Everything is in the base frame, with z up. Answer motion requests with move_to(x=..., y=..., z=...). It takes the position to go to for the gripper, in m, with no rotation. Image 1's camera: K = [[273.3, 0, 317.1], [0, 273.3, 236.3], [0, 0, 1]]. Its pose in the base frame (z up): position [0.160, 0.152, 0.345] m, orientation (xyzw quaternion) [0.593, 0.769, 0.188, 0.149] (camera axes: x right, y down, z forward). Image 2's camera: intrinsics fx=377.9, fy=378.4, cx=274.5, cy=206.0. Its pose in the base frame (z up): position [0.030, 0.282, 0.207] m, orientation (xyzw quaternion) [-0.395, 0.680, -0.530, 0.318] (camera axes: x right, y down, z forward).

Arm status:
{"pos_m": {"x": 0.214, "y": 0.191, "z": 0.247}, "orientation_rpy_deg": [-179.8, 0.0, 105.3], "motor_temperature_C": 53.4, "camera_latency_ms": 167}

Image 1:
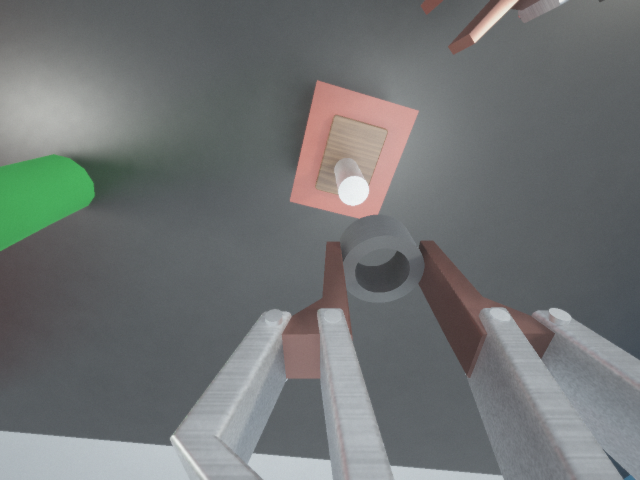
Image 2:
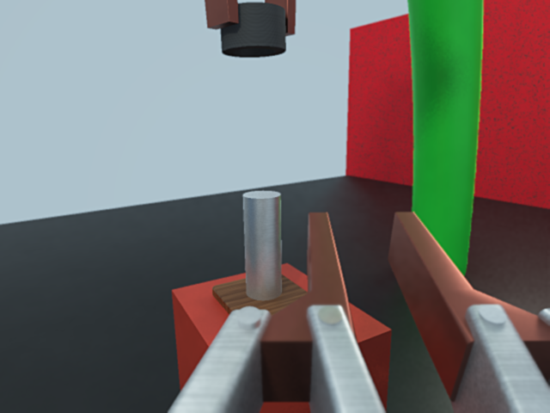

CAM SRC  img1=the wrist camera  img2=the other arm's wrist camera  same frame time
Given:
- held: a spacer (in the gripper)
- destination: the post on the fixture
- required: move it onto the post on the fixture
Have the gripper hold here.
move_to(x=0.214, y=0.191, z=0.247)
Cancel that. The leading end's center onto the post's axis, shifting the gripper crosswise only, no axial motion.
move_to(x=0.212, y=0.189, z=0.247)
